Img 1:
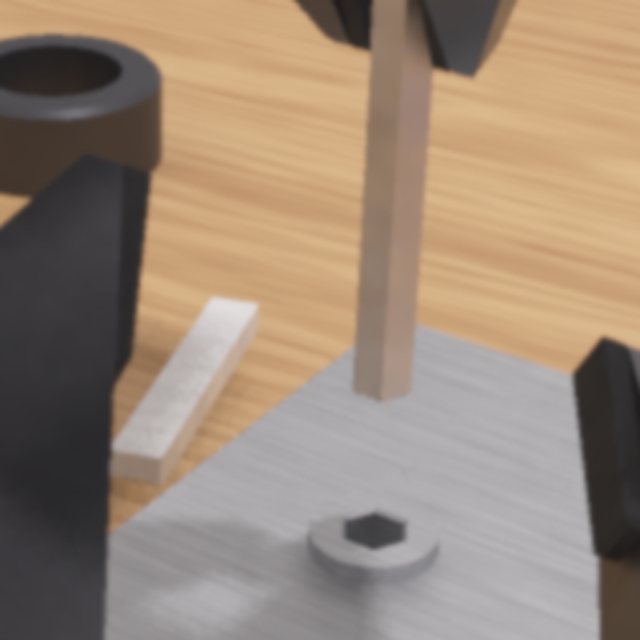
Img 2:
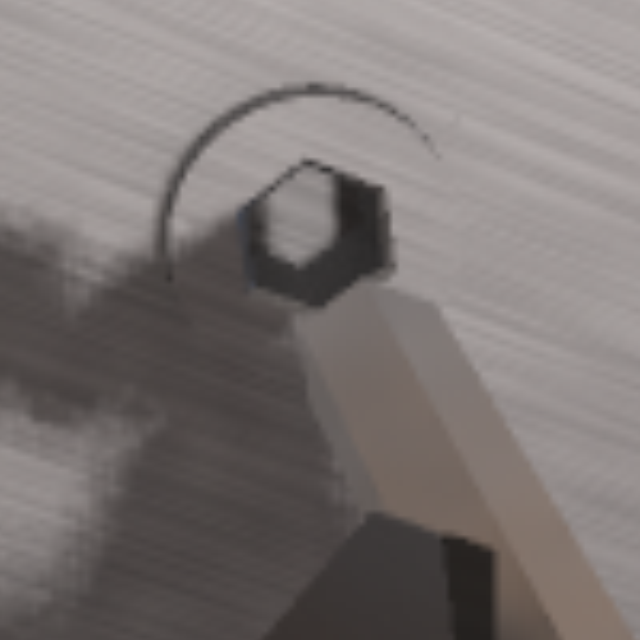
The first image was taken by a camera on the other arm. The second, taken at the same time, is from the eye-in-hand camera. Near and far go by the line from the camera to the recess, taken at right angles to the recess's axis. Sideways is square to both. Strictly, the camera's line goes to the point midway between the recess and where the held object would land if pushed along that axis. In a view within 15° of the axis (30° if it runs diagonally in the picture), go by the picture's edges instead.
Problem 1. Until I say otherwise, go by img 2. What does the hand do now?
It's lined up and straight, so push it straight in.
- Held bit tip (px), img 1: [381, 387]
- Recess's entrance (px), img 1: [374, 528]
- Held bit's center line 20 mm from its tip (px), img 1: [392, 213]
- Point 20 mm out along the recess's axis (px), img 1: [382, 367]
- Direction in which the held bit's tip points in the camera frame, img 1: [-0.06, 0.88, 0.46]
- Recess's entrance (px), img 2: [316, 241]
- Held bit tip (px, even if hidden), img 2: [370, 350]
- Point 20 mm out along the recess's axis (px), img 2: [380, 367]
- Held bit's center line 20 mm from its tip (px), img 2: [450, 503]
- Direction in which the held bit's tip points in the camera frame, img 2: [-0.21, -0.35, 0.91]
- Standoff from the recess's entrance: 17.6 mm
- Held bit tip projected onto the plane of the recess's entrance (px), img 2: [316, 241]
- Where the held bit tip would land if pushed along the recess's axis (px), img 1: [373, 528]
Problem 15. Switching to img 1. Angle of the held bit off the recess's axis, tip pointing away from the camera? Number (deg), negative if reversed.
+0.2
